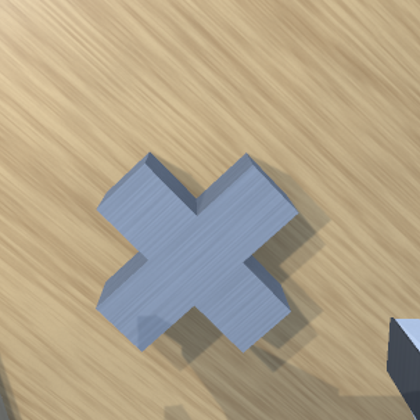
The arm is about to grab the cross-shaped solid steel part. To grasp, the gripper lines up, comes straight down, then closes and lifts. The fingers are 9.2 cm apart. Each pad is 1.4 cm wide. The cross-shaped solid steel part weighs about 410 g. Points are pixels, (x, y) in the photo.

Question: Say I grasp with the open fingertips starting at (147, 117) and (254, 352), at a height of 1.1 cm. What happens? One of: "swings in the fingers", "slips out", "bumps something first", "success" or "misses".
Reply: success
